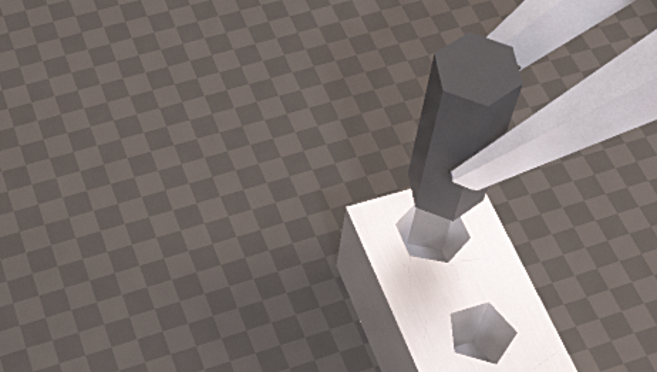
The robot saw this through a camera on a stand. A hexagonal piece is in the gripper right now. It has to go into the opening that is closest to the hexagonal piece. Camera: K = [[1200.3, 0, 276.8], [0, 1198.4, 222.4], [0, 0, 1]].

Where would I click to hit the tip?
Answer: [445, 186]
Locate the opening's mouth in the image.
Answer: [432, 231]
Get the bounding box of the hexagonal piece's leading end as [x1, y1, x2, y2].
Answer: [408, 155, 482, 219]
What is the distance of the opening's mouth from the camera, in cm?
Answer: 45.2 cm
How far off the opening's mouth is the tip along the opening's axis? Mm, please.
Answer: 30.7 mm
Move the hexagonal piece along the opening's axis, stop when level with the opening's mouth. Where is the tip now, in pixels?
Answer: [432, 231]
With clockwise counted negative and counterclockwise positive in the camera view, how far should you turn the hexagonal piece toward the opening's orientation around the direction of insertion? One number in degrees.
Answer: +12.4°
